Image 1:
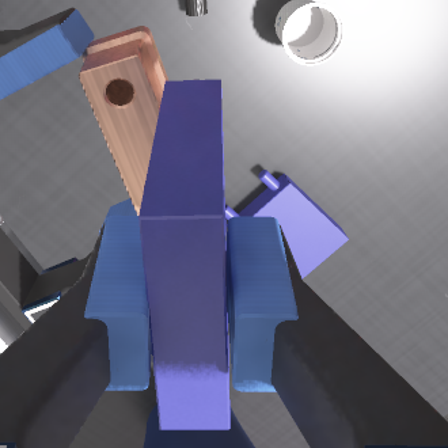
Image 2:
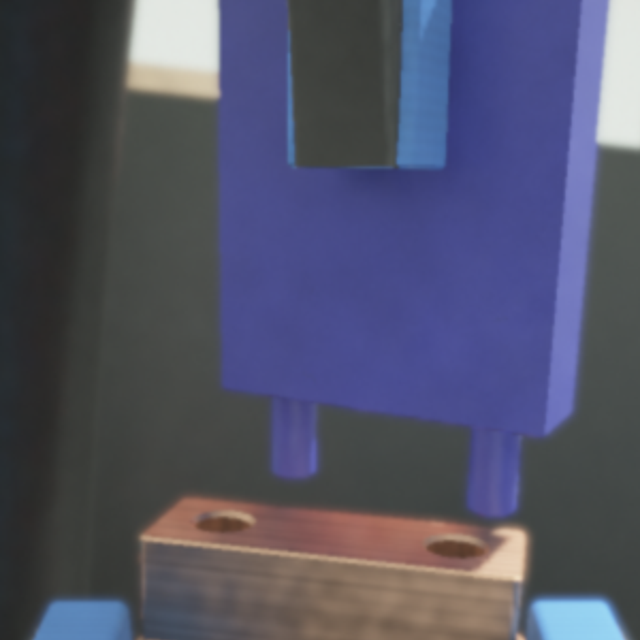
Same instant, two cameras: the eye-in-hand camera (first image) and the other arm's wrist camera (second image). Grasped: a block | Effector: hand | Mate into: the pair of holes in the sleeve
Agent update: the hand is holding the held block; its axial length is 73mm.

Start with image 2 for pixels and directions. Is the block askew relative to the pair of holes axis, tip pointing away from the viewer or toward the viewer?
Away

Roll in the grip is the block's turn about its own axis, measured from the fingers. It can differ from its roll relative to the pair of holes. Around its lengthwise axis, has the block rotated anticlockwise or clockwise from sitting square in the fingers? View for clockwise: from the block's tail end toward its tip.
Anticlockwise

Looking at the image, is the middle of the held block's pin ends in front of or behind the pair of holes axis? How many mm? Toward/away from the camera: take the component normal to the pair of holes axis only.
Behind, 15.1 mm

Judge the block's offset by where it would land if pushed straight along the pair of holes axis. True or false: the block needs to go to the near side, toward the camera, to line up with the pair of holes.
True

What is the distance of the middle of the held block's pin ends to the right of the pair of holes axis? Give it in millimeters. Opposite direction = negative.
6.9

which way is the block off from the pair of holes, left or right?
right

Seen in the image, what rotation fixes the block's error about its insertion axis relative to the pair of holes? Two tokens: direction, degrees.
anticlockwise 15

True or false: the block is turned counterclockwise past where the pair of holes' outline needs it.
False
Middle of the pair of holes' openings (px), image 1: [139, 143]
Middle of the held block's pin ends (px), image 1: [199, 143]
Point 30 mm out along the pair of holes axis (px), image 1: [130, 200]
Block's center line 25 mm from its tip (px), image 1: [196, 190]
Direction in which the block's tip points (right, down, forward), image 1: [0.03, -0.43, 0.90]
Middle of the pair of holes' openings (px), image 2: [336, 533]
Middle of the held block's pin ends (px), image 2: [387, 491]
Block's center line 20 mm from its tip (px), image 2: [392, 358]
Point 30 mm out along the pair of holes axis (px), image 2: [344, 310]
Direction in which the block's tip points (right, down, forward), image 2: [-0.02, 0.95, 0.30]
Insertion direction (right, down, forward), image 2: [-0.03, 0.96, 0.26]
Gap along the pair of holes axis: 1.4 mm
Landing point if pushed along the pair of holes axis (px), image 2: [387, 500]
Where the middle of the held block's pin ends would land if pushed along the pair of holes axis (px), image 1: [199, 140]

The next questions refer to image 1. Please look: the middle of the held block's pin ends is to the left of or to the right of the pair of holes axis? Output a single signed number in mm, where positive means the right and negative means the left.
16.5

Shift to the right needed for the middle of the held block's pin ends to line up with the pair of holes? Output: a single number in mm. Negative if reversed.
-16.5

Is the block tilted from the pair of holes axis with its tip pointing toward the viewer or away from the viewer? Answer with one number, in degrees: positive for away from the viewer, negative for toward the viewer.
-1
